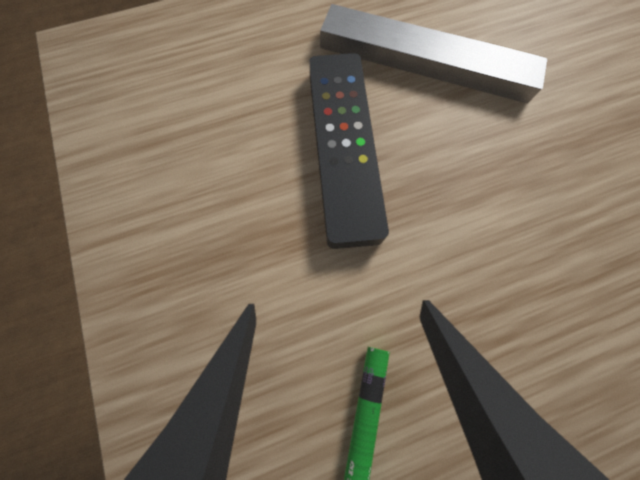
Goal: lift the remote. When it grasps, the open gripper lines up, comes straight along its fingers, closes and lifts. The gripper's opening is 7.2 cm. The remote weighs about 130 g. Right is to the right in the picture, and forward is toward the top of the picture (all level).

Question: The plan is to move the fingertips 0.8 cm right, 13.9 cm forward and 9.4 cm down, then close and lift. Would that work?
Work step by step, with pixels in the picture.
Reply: Open fingertips: (295, 149) and (379, 148)
Their height above the table: 1.0 cm
Way in: clear.
The fingers overlap it by 1.8 cm from their tips.
Width at the pads: 4.6 cm
Once gripped, the pads press on it head-on.
Weight: about 130 g
Center of mass: (344, 145)
The pads can hold that.
Answer: Yes.
